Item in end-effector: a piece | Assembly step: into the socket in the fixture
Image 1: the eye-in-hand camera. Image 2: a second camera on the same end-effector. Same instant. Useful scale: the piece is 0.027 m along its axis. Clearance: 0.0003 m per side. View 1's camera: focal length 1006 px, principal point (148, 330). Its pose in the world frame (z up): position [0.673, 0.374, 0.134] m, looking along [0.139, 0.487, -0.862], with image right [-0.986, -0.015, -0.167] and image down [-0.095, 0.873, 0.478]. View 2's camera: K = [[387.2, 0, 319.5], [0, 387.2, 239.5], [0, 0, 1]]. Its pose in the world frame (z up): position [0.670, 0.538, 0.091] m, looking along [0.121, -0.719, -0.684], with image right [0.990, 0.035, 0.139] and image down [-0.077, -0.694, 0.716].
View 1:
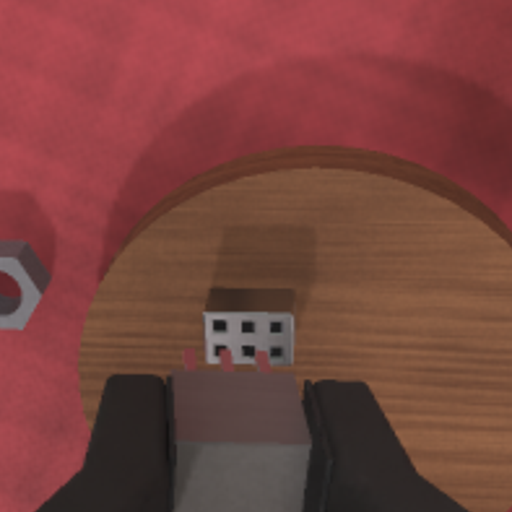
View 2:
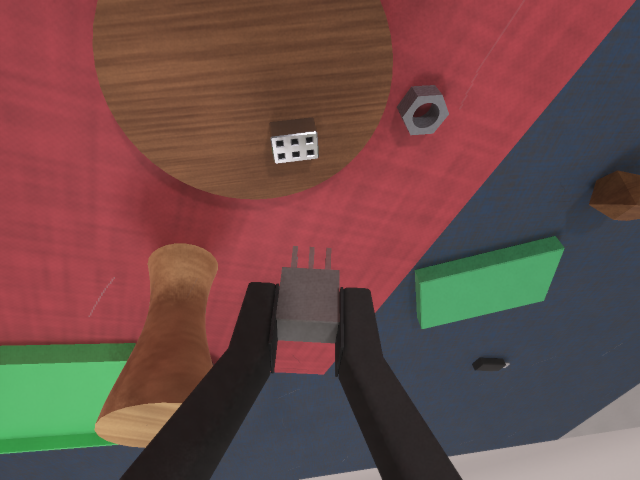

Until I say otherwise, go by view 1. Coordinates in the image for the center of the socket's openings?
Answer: (247, 340)

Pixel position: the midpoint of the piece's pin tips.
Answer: (223, 369)

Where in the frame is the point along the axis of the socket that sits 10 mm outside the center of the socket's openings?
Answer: (243, 368)

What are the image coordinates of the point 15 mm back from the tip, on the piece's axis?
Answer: (231, 427)

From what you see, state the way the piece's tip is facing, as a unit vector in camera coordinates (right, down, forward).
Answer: [0.00, -0.46, 0.89]

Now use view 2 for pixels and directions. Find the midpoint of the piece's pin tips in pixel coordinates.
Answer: (311, 253)

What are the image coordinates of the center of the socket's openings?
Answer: (295, 148)

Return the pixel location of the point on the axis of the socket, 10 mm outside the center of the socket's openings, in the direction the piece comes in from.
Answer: (298, 165)

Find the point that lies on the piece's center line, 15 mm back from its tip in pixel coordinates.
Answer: (309, 294)

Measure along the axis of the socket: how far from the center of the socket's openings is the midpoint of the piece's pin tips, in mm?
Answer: 36 mm

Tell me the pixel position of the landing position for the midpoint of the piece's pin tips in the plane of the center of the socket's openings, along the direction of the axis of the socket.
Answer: (299, 183)

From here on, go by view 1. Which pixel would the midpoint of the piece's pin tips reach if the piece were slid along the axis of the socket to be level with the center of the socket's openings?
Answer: (244, 264)

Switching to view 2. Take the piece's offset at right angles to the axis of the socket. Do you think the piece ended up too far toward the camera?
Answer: No

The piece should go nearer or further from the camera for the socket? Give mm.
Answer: Nearer, 15 mm.

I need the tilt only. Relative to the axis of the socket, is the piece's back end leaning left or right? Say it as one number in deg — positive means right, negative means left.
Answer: -9.9

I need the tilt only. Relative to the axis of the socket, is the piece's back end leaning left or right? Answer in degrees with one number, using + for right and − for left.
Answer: -9.9

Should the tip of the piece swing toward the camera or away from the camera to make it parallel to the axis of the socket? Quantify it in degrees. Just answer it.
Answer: 0.3° away

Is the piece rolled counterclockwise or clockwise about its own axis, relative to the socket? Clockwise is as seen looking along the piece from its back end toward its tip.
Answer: clockwise

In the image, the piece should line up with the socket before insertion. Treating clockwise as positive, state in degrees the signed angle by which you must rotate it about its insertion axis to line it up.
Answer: -5.7°

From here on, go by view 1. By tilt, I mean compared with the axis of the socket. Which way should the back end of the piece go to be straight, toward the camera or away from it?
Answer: Away from the camera, by 2.5°.

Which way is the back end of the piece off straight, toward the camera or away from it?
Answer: Toward the camera, by 2.5°.
